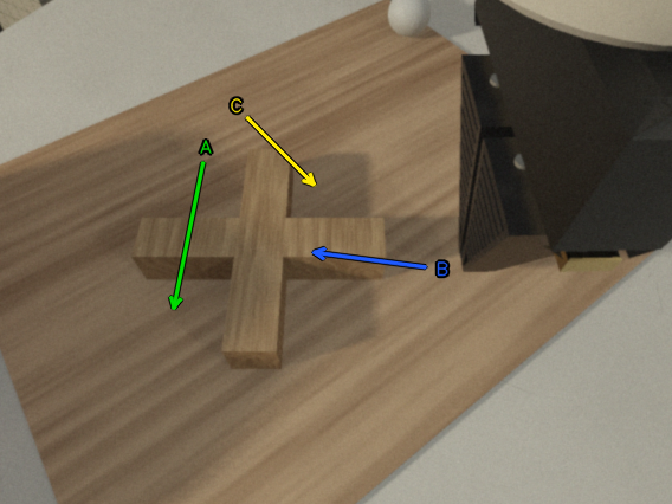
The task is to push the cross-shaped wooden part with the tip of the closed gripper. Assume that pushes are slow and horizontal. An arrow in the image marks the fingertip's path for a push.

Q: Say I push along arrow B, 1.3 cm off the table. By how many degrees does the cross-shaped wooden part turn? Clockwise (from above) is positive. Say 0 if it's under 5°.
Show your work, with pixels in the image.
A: The push goes from (425, 267) to (314, 252).
In the image, it goes mostly left.
The center of mass is at (263, 249). Projected to the push's height, it's at (262, 245).
The push's line passes through the center of mass.
Pushing left, through the center of mass, slides it with almost no turn.
Answer: 0
